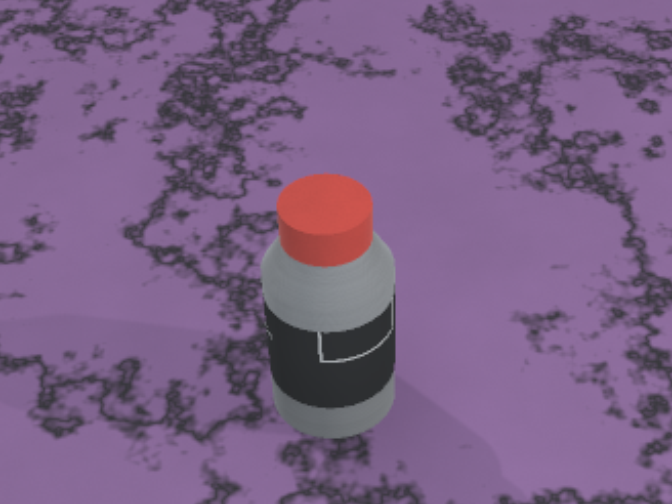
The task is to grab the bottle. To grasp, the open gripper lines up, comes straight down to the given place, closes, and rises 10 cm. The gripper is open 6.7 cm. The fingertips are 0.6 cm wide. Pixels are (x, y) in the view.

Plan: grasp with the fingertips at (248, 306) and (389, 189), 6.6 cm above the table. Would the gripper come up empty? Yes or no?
No
